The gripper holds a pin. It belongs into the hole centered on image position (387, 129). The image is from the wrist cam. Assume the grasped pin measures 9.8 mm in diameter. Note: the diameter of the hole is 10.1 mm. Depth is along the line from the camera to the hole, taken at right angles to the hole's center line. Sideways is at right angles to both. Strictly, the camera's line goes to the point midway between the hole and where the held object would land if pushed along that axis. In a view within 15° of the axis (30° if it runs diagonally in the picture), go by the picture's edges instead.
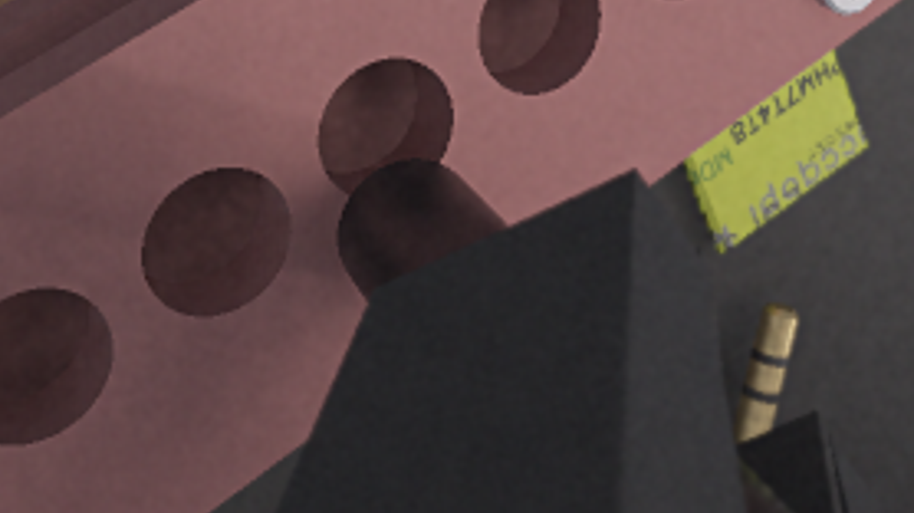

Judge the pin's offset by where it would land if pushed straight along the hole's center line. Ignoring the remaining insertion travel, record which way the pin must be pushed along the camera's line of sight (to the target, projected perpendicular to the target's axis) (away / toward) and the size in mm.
Toward, 5.1 mm

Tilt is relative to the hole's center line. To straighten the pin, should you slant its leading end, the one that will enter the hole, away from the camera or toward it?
toward

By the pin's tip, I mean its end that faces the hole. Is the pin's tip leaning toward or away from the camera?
It's leaning away from the camera.

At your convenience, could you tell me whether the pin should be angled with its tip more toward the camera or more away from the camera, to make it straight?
Toward

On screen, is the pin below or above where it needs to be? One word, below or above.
below

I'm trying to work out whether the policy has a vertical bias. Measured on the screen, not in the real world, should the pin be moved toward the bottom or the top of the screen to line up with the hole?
Top

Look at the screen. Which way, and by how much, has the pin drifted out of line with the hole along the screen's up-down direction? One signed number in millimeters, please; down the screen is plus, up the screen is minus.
+4.2 mm
